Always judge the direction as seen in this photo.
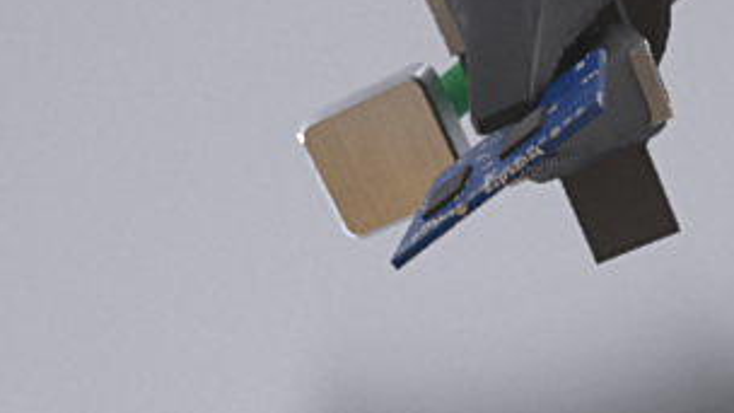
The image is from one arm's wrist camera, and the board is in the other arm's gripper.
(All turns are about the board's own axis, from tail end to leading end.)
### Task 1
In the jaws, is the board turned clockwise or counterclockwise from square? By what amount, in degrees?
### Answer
14 degrees counterclockwise

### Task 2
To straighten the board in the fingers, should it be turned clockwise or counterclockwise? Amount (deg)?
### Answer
14 degrees clockwise
